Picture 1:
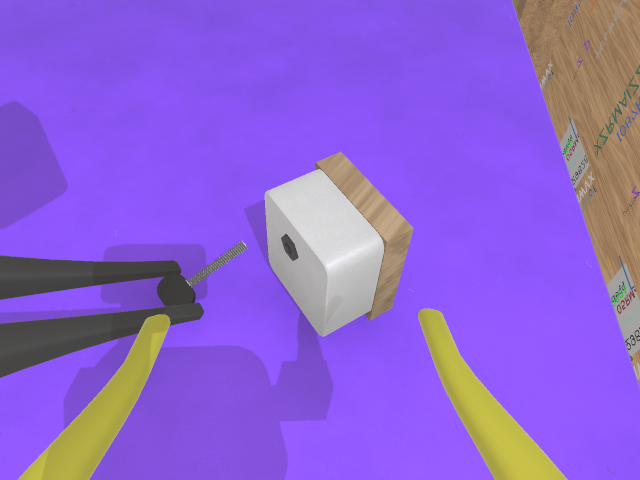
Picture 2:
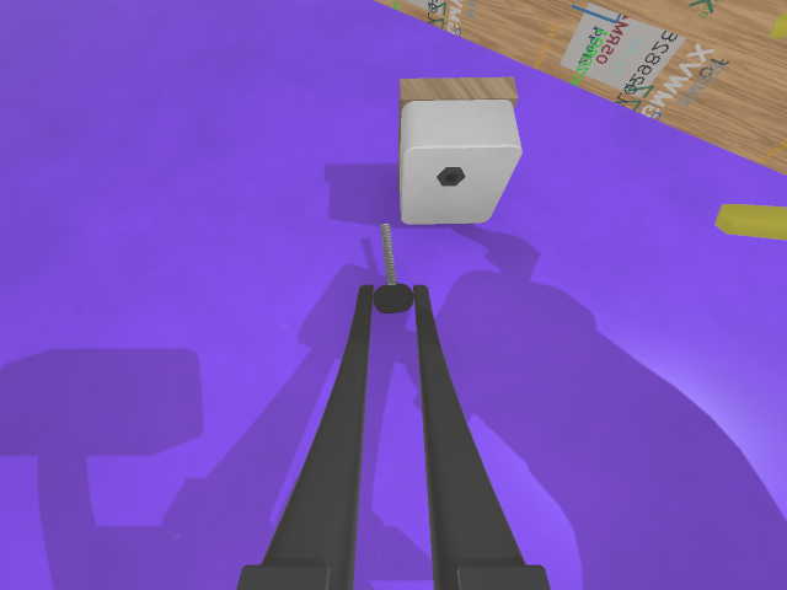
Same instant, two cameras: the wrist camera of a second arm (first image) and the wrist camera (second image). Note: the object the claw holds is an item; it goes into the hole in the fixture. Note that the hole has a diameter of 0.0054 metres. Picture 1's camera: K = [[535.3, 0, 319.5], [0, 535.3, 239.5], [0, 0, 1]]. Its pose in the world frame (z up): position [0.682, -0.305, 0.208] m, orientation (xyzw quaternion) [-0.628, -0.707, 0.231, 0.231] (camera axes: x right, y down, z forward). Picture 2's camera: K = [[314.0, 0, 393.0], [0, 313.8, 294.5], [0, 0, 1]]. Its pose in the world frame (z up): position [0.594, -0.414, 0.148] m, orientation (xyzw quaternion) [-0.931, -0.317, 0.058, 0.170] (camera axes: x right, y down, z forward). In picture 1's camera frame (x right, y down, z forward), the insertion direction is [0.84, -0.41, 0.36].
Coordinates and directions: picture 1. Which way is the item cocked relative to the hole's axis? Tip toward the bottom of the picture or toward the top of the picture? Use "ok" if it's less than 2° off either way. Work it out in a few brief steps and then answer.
Tip at (244, 244)
30 mm back along its center line: (189, 284)
If it were straight, that would be at (182, 273)
The difference has a component of 12.8 px toward the bottom of the picture
At about 2.3 px/mm, that's 12.8 / 2.3 = 5.6 mm
Its back end leans asin(5.6 / 30) = 11° that way, so its tip points toward the top of the picture
Answer: Up
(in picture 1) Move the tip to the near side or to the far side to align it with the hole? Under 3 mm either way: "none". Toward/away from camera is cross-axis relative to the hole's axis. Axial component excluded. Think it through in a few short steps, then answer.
Picture 1: tip at (244, 244), hole at (288, 248)
Picture 2: tip at (385, 225), hole at (451, 178)
Let g be the gap along the axis, d the offset away from picture 1's camera, and s the offset downward in picture 1
s ≈ -9.2 mm
In picture 1 it looks 16.9 mm out along the axis: 0.95 g + 0.3 d + 0.01 s = 16.9
In picture 2 it looks -34.0 mm across the axis (right is positive): -0.75 d + 0.66 s = -34.0
Solving: g = 6.1 mm, d = 37.2 mm
Answer: Near side
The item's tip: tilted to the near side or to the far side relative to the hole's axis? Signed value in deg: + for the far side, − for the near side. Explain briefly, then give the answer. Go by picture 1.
If it were straight, the item would be seen about 76° from end-on
It's seen about 83° from end-on
Its back end leans 83 - 76 = 7° to the far side, so its tip points to the near side
Answer: -7
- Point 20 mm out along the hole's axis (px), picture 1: (242, 270)
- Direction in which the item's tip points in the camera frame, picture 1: [0.78, -0.58, 0.24]
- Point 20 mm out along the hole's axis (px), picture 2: (455, 218)
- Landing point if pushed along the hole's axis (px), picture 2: (384, 215)
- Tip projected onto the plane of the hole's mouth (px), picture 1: (256, 239)
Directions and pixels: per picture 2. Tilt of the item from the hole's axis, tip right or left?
Left
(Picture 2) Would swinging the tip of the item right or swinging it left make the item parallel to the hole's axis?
Right
